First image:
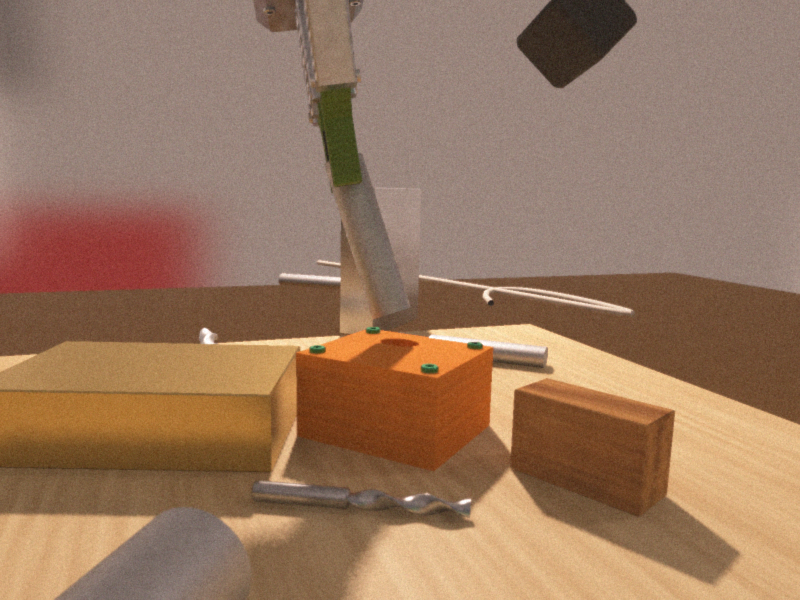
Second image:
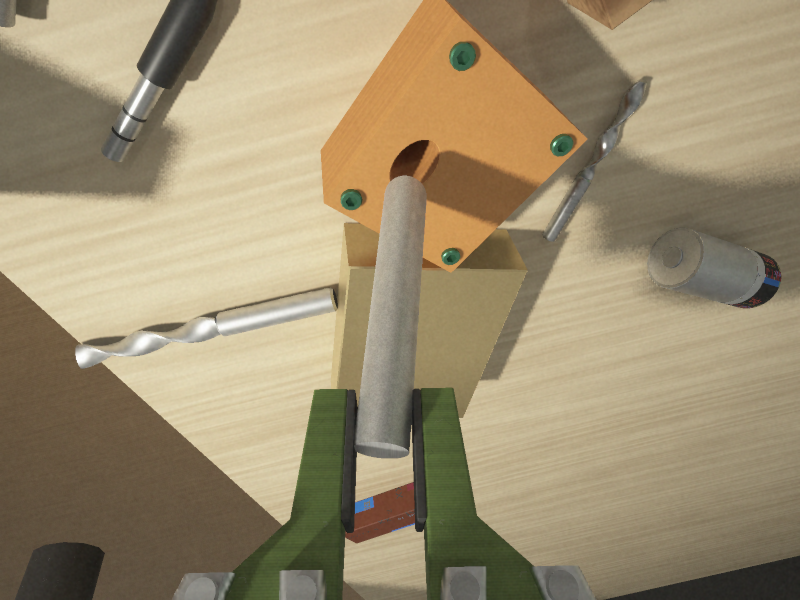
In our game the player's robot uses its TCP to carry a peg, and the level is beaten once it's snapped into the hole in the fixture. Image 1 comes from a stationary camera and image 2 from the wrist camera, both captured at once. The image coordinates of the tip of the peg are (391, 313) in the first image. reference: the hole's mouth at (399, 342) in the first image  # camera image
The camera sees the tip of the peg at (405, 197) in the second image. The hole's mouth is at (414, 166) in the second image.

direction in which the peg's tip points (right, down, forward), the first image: [0.30, 0.95, -0.01]
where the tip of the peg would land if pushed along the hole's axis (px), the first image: (391, 339)
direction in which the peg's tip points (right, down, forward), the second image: [0.08, -0.87, 0.48]
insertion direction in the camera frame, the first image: [-0.02, 0.99, 0.17]
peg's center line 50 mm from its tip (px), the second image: (387, 382)
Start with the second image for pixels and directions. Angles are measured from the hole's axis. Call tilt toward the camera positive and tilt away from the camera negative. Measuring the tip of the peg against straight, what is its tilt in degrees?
+13°
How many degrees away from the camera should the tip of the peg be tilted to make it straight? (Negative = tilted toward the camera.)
13°
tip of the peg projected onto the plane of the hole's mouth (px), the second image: (399, 176)
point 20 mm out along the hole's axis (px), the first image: (400, 292)
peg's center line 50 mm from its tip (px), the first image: (354, 193)
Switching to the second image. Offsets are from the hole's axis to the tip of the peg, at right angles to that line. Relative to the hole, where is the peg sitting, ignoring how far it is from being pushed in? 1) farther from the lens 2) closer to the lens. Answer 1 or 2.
1
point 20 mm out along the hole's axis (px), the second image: (428, 206)
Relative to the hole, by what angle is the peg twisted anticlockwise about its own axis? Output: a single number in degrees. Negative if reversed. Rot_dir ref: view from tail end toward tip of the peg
+38
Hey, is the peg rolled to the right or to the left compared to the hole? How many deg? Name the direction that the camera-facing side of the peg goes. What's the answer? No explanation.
left, 38 deg
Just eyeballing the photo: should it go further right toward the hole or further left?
It should go further right.
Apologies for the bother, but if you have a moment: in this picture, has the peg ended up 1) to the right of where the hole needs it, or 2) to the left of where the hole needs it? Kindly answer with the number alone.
2
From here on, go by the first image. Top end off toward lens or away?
away
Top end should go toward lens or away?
toward
